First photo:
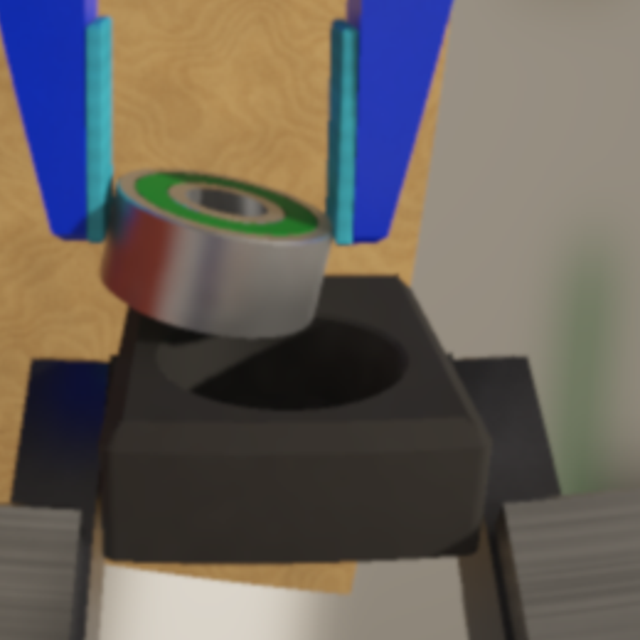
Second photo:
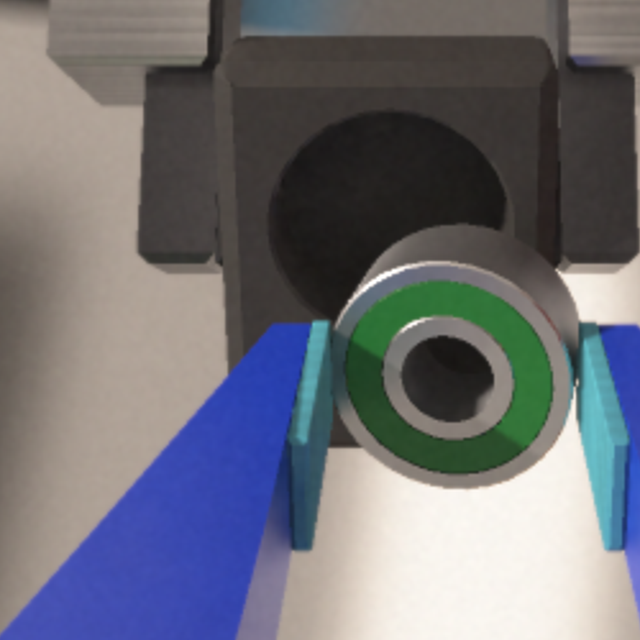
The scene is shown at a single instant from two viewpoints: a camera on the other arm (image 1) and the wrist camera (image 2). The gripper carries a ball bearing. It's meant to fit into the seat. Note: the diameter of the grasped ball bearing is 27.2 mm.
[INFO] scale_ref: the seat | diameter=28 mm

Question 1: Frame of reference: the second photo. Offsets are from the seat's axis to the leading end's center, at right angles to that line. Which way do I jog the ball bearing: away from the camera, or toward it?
toward

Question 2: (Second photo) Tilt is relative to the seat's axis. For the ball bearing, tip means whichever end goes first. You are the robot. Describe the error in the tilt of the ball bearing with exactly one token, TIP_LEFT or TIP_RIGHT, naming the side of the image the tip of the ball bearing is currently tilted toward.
TIP_RIGHT

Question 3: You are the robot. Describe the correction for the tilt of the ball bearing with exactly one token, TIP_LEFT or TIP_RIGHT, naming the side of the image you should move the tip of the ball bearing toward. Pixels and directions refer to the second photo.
TIP_LEFT

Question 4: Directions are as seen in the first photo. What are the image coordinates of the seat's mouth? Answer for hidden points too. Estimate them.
(282, 354)

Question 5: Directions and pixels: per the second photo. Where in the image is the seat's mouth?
(391, 228)

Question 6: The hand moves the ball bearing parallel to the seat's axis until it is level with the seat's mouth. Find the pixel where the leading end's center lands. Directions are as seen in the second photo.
(465, 320)

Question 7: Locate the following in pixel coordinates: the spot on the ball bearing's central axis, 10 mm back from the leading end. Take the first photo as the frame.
(223, 216)

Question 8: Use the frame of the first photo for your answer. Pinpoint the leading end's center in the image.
(206, 290)

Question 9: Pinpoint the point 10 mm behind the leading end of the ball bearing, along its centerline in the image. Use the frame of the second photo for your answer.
(450, 371)

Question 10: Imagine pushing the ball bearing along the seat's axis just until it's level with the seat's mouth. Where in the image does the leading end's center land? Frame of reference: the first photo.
(206, 317)

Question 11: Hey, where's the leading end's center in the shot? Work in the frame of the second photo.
(466, 333)

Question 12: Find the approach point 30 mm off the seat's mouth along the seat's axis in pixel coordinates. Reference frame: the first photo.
(290, 99)

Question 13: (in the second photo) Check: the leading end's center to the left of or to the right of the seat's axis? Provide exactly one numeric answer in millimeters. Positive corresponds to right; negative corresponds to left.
8.9

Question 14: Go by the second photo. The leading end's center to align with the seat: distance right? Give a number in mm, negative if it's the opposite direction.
-8.9

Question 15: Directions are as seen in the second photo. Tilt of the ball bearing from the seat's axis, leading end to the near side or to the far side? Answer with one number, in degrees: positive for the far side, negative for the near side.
0.2

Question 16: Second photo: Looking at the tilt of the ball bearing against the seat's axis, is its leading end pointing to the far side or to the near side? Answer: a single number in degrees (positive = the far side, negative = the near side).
0.2

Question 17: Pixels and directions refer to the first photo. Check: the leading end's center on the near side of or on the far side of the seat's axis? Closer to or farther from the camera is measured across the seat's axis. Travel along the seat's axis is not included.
Far side
